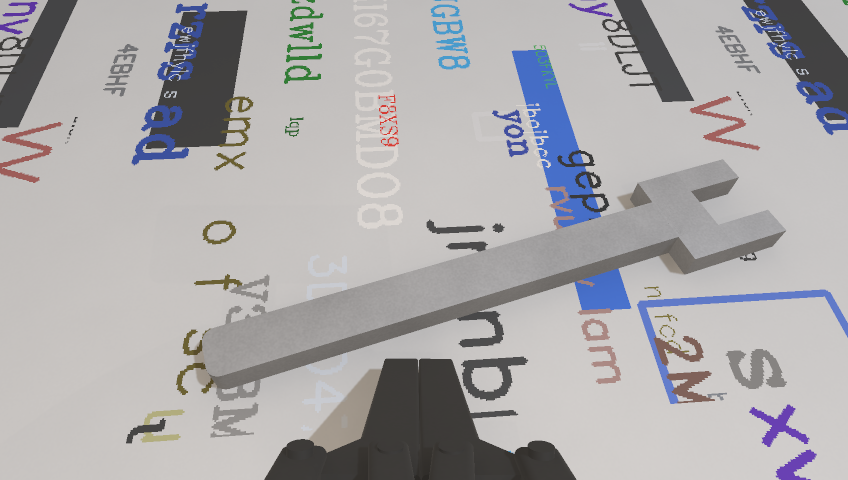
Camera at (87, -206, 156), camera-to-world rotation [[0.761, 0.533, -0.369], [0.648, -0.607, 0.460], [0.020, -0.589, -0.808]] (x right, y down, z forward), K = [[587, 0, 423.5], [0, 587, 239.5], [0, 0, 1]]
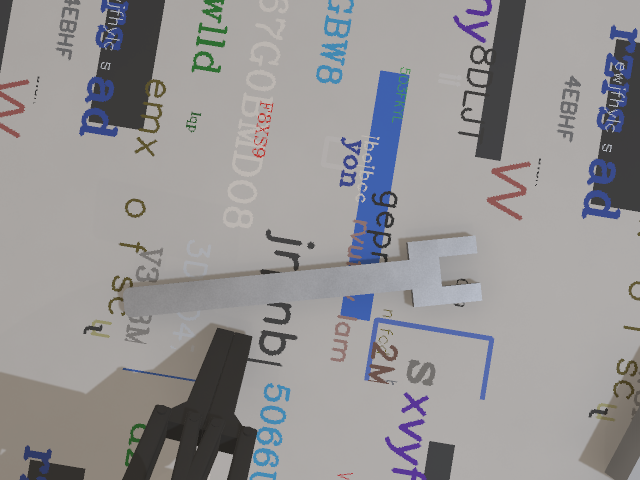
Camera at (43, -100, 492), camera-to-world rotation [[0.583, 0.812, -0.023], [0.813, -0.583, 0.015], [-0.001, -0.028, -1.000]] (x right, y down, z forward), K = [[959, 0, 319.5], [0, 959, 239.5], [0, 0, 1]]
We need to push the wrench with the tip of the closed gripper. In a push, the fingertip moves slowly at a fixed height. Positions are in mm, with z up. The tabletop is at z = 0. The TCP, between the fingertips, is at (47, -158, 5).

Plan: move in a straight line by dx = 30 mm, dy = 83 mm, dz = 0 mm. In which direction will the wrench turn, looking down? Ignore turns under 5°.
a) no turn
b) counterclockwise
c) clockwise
a
